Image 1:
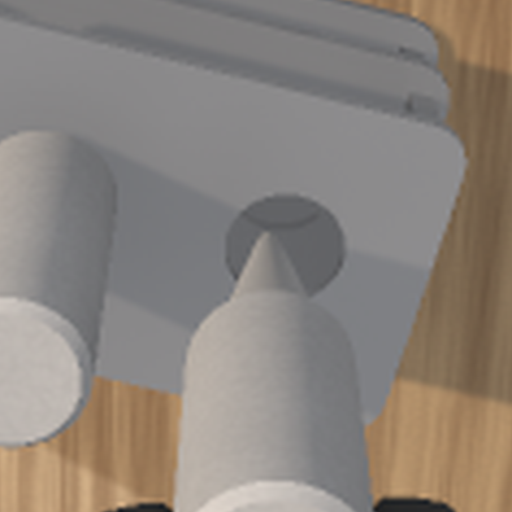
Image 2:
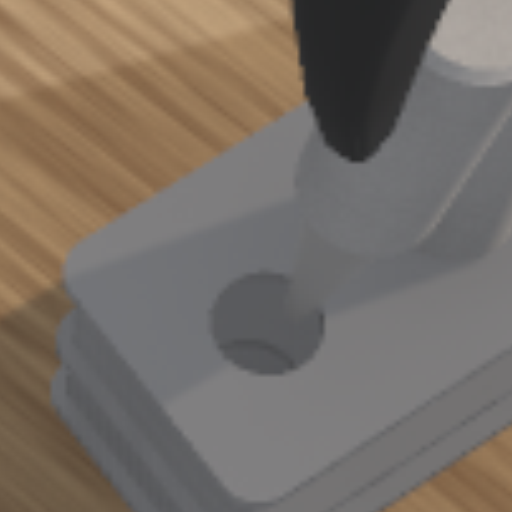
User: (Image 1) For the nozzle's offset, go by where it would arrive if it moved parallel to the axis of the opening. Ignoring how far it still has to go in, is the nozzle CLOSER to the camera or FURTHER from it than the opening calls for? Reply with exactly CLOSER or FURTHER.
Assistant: CLOSER
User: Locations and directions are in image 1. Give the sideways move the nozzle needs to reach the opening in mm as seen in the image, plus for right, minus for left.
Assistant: +1.8 mm
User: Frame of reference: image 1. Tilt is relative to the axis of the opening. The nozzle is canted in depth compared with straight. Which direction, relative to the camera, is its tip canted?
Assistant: Away from the camera
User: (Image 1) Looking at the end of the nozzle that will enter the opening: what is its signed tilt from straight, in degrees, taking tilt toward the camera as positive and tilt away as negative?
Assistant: -7.0°
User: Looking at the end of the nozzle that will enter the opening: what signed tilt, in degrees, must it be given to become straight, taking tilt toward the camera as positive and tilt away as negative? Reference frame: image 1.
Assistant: 7.0°
